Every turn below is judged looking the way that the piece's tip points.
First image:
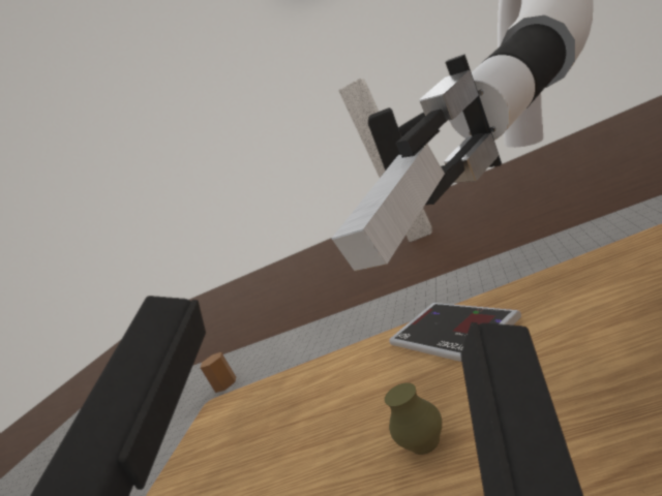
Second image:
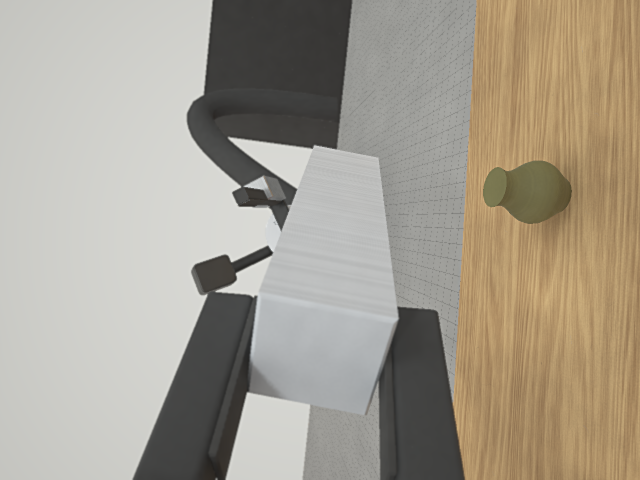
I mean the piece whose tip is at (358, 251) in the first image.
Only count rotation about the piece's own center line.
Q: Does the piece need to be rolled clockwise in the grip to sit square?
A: no

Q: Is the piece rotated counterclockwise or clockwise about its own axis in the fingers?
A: clockwise
